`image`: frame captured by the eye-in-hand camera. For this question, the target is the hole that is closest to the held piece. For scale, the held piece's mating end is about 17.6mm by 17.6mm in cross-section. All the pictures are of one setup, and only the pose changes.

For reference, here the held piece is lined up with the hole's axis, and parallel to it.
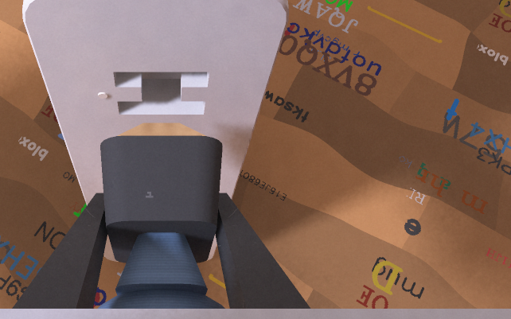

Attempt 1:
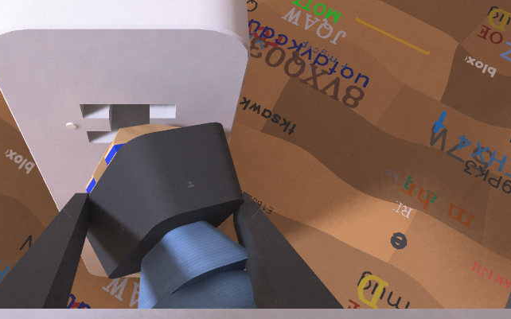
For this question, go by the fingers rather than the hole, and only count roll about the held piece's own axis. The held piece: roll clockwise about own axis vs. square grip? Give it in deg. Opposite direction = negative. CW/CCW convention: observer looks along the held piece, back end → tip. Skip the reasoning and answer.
+24

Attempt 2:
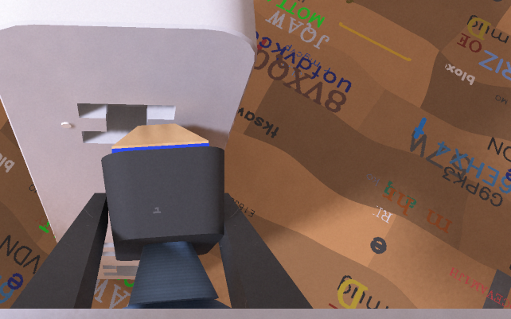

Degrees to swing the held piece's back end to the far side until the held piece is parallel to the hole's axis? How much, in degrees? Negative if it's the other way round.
-7

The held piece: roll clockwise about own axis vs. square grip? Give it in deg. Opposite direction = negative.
+3

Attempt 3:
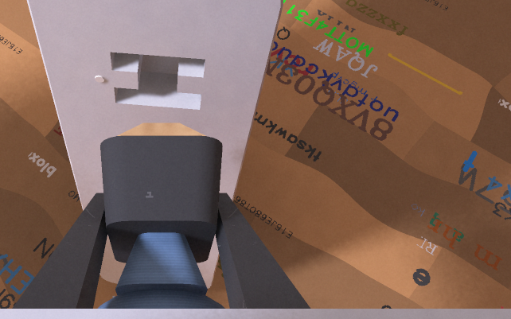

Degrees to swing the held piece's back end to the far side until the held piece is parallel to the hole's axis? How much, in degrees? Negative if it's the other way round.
-5

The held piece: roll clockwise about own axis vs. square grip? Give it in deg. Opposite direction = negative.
0

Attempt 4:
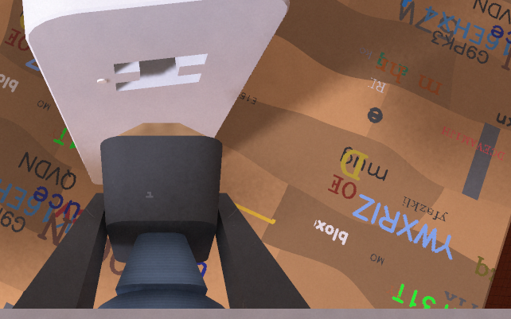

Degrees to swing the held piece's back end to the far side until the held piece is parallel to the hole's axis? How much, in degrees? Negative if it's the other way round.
+12

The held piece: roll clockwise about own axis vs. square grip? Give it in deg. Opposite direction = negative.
0

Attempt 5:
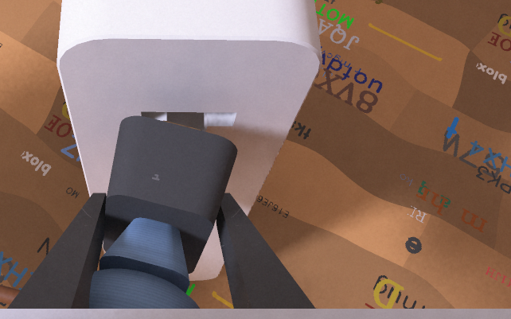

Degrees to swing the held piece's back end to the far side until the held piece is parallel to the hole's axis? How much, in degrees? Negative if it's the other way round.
+8

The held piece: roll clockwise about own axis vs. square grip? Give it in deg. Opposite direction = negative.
+6

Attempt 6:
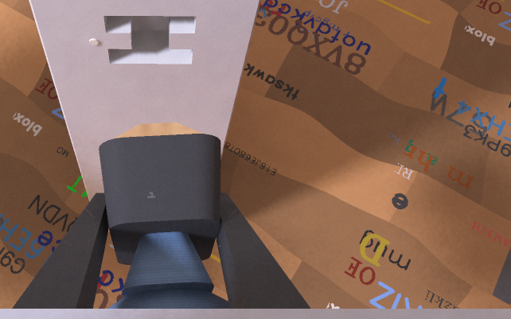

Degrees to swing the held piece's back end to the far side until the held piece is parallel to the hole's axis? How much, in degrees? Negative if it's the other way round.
0

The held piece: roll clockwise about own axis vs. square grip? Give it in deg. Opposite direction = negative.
0

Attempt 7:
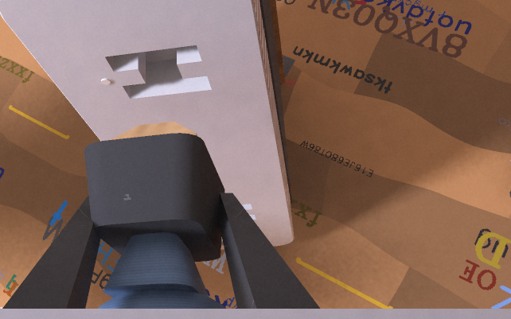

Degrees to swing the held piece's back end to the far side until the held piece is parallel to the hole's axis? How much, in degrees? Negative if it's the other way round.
0

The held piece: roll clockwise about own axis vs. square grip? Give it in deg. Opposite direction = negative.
-13
